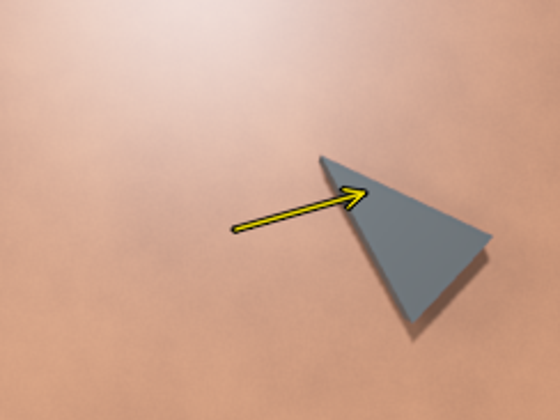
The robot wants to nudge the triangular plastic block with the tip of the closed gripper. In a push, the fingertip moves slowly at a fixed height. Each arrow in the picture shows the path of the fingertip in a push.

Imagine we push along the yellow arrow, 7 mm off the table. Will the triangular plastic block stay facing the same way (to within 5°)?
No.
